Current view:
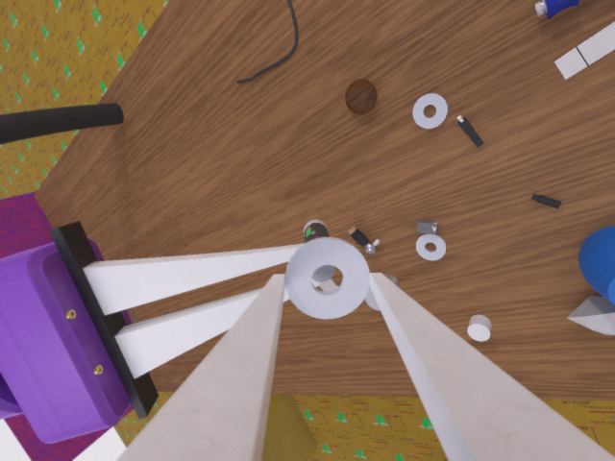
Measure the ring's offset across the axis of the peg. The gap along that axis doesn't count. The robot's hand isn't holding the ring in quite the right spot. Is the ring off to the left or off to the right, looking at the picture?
It's off to the right.

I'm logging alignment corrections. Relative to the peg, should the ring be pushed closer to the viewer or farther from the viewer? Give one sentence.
It should be pushed farther from the viewer.
